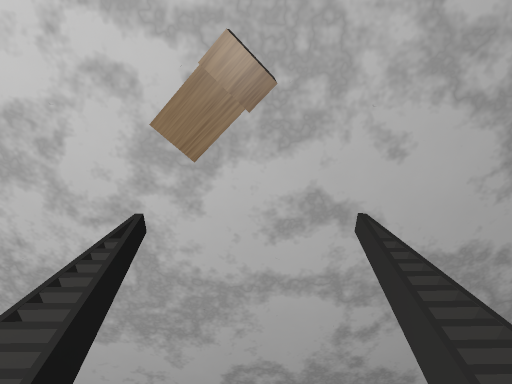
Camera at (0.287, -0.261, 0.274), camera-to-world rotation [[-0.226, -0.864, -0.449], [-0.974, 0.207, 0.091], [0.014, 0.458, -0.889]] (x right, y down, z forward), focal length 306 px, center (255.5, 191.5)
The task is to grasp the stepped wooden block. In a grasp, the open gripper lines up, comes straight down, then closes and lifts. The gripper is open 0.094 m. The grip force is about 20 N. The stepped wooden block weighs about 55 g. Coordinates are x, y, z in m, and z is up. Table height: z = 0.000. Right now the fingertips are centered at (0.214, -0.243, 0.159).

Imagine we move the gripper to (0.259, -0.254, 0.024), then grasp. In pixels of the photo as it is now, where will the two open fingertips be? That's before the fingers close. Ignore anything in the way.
(190, 76) and (312, 77)

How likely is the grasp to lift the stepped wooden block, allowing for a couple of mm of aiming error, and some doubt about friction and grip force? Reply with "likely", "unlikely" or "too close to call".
likely

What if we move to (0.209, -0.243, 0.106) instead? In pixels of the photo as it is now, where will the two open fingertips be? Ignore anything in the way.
(175, 183) and (330, 183)
